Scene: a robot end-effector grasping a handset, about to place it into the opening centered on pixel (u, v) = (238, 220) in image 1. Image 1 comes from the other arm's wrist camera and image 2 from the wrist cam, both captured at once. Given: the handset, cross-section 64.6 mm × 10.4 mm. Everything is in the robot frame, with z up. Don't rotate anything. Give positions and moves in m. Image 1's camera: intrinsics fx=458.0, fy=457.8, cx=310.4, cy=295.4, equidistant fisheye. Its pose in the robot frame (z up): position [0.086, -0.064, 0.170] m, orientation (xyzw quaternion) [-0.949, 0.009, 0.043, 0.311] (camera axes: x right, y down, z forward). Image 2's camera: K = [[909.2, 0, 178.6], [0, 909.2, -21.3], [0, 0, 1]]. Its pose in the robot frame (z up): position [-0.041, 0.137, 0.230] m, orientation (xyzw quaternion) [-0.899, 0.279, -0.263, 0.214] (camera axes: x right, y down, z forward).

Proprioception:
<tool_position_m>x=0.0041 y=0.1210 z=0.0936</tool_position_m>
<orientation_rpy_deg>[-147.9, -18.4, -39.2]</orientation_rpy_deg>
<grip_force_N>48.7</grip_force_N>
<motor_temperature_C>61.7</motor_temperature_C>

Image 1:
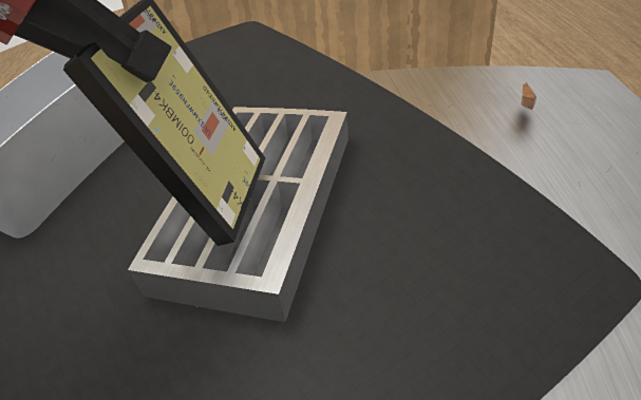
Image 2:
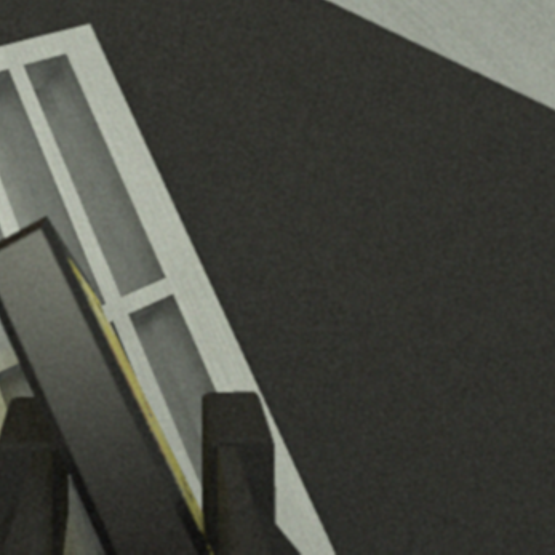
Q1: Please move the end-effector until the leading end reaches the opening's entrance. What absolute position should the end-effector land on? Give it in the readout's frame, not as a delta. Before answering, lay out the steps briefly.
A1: Now at x=0.0041 y=0.1210 z=0.0936
Move by x=-0.0028 y=-0.0111 z=-0.0042
x: 0.0041 - 0.0028 = 0.0013
y: 0.1210 - 0.0111 = 0.1099
z: 0.0936 - 0.0042 = 0.0894
Final answer: x=0.0013 y=0.1099 z=0.0894
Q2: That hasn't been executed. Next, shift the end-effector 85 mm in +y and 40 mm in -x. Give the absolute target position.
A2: x=-0.0359 y=0.2060 z=0.0936
